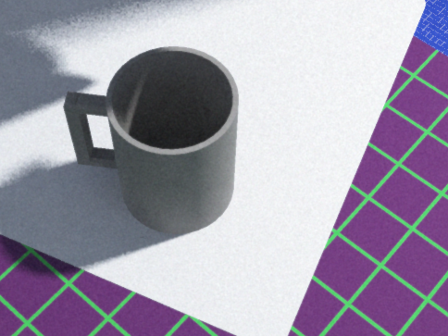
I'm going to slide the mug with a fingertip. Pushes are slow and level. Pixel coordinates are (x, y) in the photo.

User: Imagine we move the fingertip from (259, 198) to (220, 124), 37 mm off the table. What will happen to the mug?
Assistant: It slides, and turns counterclockwise by about 30° (seen from above).

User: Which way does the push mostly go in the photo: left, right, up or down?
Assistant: up
